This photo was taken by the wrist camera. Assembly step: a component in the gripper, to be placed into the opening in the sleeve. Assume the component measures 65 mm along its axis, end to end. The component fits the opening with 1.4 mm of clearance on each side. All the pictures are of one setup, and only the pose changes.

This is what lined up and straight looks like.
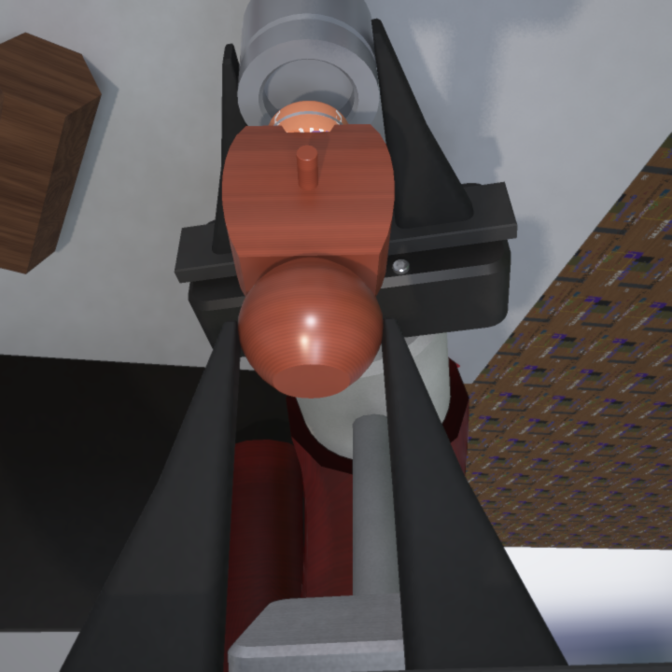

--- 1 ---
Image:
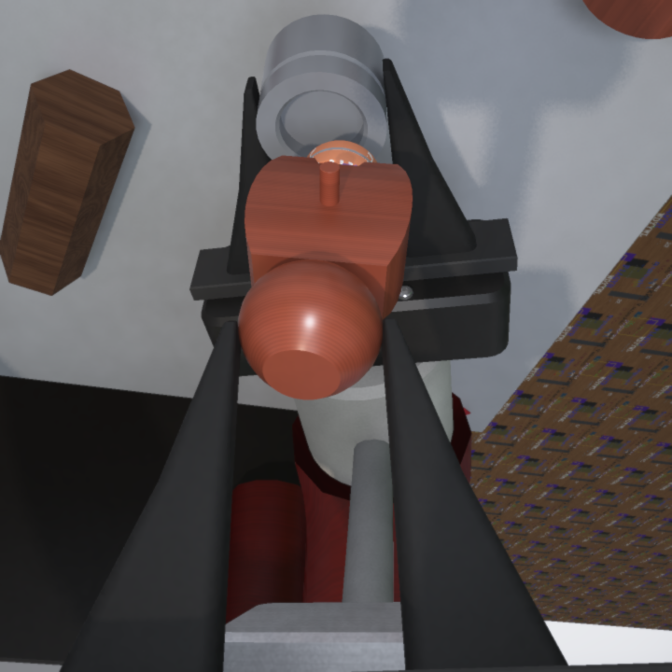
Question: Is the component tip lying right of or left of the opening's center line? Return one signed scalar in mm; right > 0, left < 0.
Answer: 5.8
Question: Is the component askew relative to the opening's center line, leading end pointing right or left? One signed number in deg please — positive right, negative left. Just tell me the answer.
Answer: 6
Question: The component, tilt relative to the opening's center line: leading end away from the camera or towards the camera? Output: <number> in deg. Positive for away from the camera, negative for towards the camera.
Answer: 7
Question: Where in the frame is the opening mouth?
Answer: [321, 130]

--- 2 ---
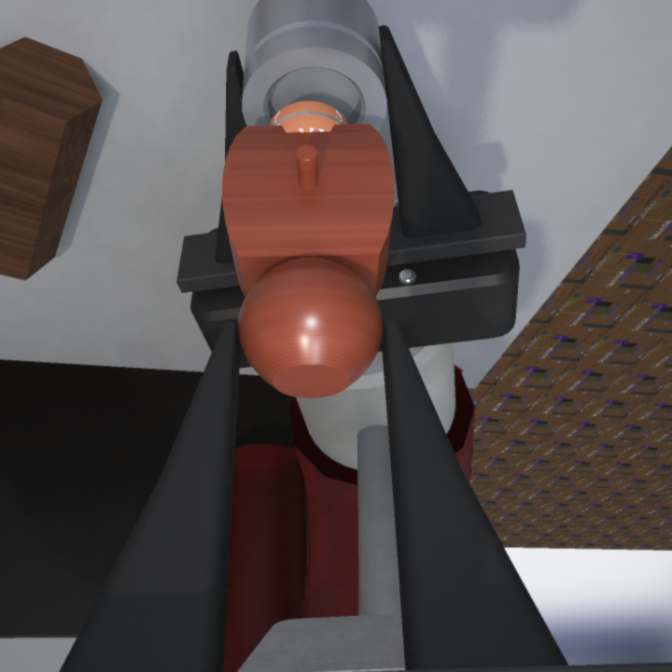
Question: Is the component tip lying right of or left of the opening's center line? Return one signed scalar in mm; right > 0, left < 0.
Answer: -1.4
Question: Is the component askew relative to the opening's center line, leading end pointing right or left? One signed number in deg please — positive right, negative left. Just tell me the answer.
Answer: 0
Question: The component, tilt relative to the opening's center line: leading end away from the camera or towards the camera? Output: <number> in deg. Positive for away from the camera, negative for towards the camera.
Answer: 0
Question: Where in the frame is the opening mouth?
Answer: [314, 110]

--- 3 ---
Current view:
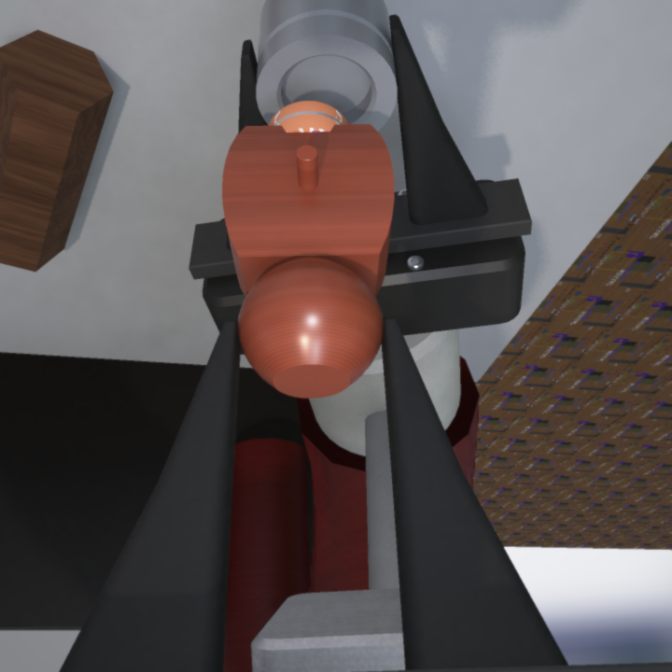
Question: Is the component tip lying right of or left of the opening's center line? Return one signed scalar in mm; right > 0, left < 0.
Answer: -4.4
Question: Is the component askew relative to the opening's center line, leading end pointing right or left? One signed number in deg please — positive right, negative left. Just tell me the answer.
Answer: 0
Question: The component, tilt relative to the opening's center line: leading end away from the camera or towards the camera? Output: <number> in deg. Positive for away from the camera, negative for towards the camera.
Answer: 0
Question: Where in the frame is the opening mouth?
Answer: [326, 97]

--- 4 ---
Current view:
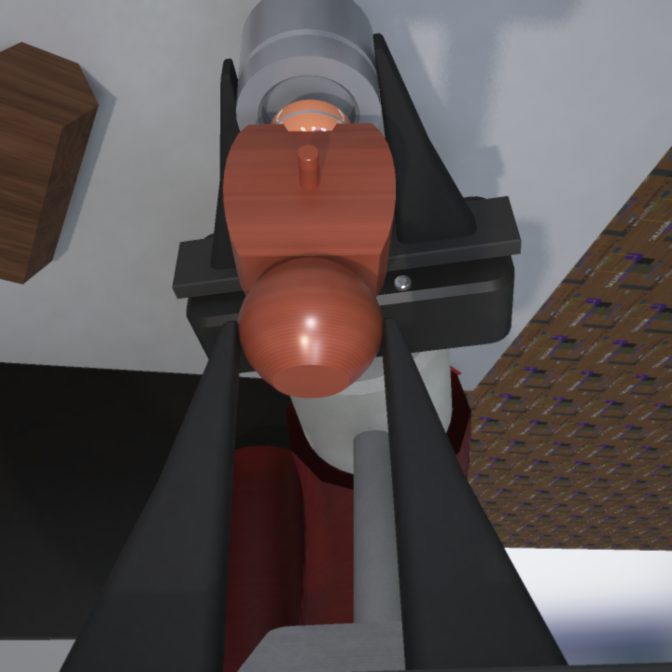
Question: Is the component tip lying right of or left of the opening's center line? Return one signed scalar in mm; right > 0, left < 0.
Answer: 0.5
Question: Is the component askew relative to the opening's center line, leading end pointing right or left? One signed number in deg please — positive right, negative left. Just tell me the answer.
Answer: 1
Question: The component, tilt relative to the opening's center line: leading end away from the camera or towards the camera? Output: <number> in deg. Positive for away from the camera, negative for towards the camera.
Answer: 0
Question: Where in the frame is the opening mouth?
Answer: [308, 118]

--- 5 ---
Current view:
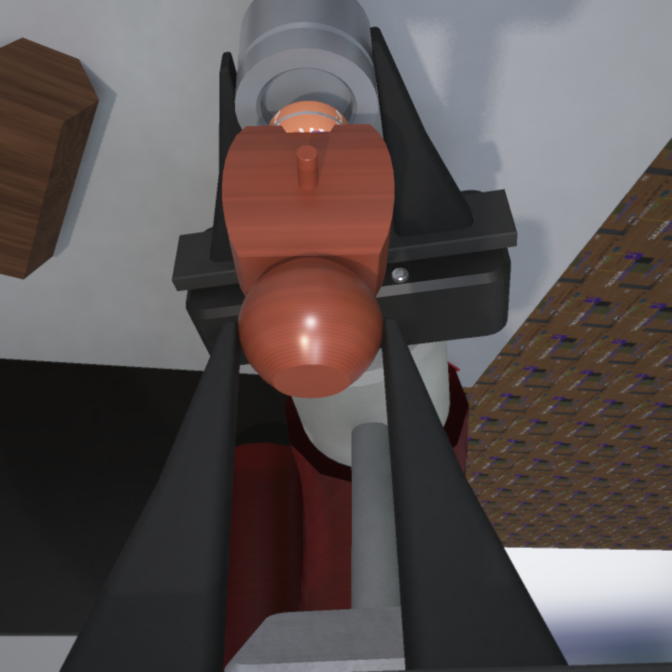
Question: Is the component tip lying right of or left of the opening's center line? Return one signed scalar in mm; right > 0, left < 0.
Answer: 0.5
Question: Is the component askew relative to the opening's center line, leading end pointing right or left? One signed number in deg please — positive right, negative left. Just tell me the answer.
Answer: 0
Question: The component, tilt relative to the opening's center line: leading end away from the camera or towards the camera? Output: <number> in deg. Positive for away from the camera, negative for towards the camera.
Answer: 0
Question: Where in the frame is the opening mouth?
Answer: [306, 110]

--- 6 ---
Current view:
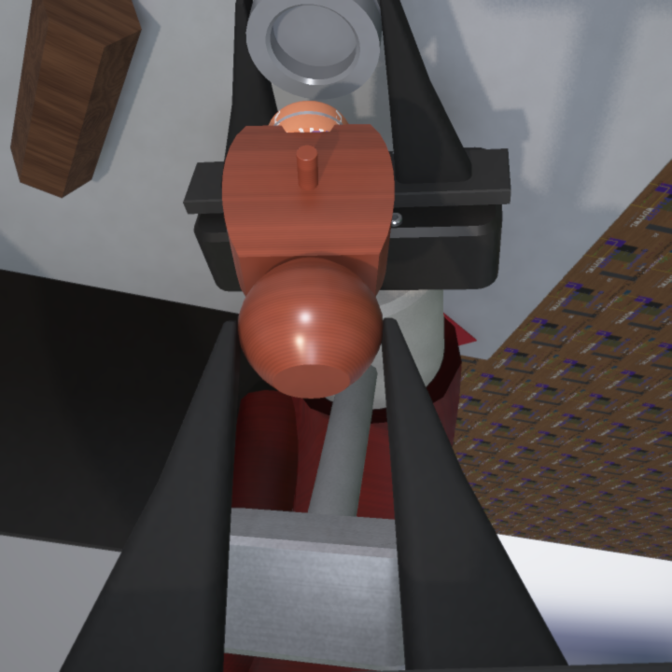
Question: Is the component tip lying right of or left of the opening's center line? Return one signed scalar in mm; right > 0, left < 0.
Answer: 2.7
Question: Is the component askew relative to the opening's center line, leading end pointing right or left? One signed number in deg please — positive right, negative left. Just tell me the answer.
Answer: -7
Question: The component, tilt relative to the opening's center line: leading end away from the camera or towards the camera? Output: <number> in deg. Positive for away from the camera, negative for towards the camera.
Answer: 4
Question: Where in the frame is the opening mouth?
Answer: [312, 47]

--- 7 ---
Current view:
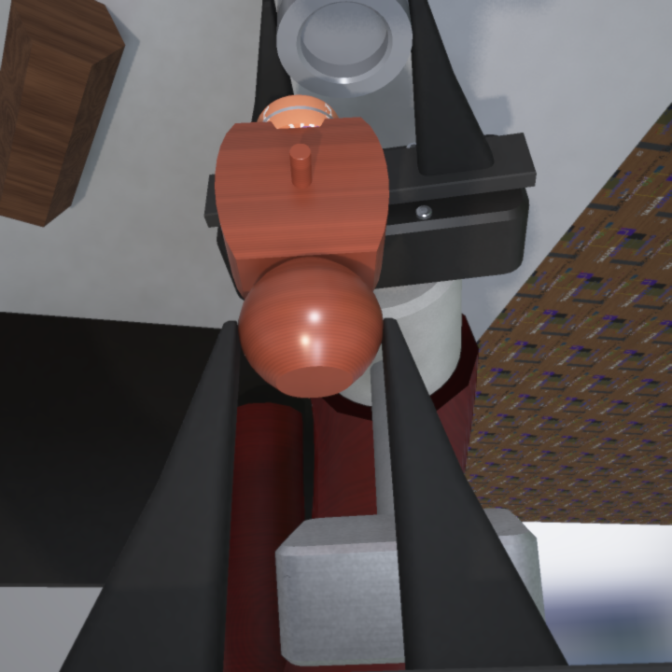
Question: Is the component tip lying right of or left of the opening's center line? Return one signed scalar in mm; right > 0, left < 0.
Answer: -11.6
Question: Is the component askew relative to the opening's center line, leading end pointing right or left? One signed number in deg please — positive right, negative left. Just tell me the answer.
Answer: -3
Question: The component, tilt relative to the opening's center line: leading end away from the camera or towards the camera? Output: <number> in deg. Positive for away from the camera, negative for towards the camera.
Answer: 0
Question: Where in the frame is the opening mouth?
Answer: [344, 45]
